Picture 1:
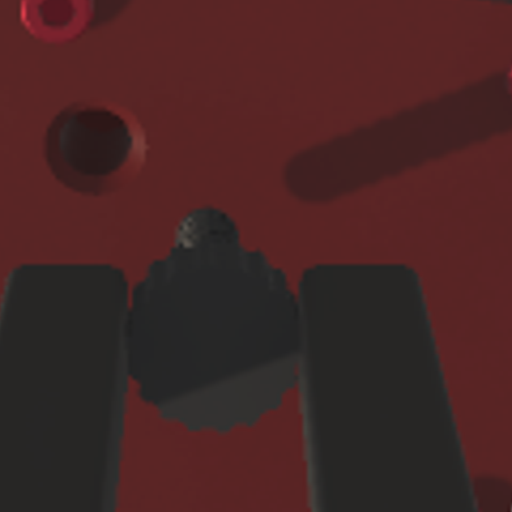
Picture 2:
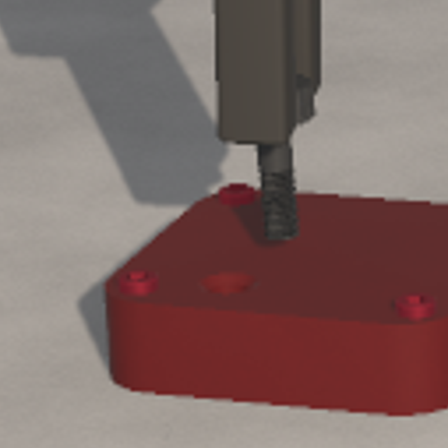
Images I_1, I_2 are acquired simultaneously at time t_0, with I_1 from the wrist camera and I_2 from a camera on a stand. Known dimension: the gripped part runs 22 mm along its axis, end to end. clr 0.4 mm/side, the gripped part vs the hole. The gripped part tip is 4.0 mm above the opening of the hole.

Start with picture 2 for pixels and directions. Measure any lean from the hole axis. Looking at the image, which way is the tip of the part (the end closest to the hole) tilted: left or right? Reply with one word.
right
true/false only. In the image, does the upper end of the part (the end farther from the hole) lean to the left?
true
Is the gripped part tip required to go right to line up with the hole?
No
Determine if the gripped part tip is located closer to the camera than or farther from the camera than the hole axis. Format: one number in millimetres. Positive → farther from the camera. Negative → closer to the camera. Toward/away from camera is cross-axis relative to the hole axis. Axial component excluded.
7.5
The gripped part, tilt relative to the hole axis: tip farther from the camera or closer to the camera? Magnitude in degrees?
Closer, 2°
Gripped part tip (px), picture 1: [207, 236]
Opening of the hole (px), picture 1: [95, 147]
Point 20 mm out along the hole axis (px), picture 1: [79, 248]
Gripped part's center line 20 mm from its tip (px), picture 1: [214, 339]
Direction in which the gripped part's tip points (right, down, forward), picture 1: [-0.03, -0.19, 0.98]
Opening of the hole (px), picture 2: [228, 283]
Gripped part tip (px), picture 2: [282, 235]
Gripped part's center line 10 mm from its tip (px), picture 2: [275, 166]
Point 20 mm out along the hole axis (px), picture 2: [221, 143]
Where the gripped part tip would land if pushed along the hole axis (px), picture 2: [283, 262]
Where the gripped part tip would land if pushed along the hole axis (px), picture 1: [206, 216]
